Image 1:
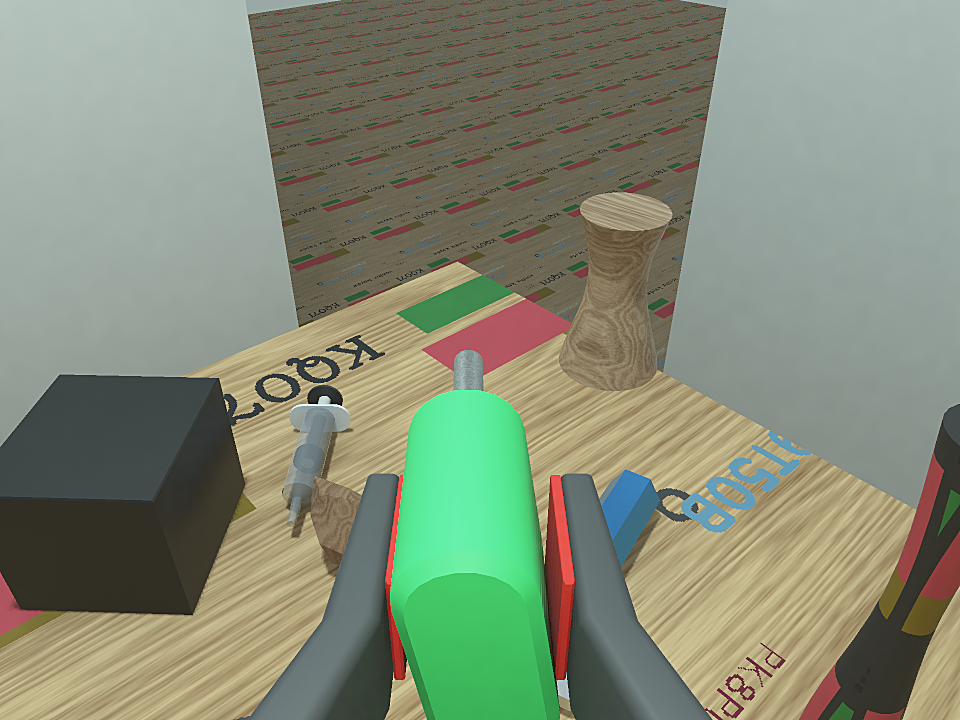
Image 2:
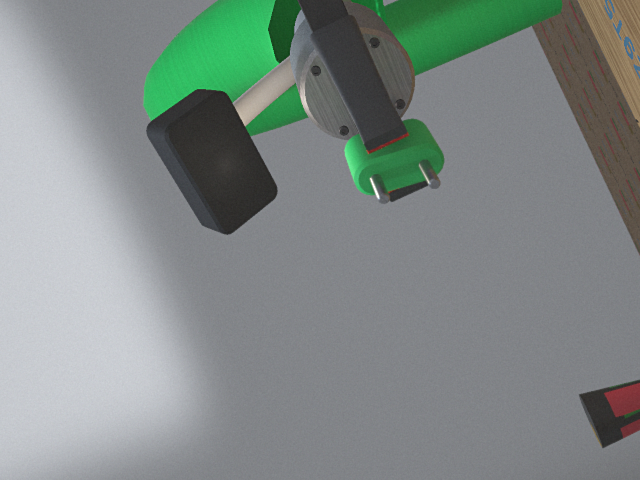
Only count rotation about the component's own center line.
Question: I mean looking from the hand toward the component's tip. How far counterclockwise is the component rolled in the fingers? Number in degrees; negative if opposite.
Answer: 9

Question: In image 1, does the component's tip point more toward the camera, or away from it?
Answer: away

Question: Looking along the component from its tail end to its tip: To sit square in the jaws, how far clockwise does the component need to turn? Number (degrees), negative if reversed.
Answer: 9

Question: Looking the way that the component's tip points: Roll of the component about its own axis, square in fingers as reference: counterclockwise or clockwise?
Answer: counterclockwise
